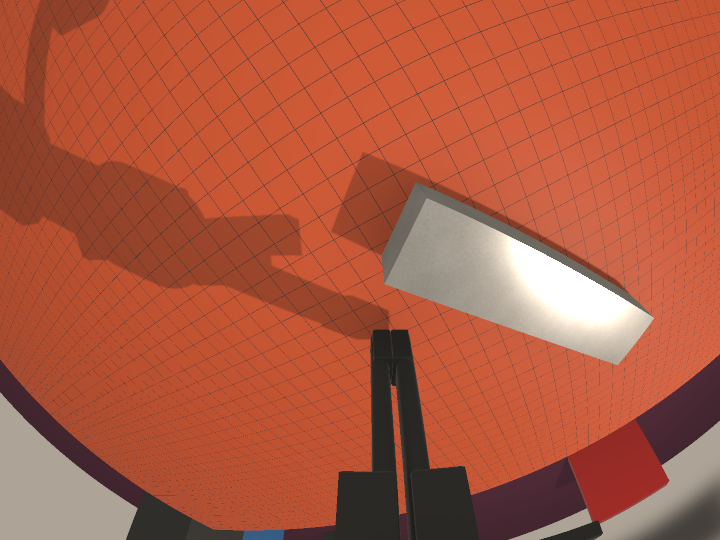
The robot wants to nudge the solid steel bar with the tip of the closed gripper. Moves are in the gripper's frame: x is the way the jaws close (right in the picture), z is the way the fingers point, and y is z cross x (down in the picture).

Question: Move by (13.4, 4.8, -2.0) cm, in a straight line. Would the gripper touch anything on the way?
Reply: No.
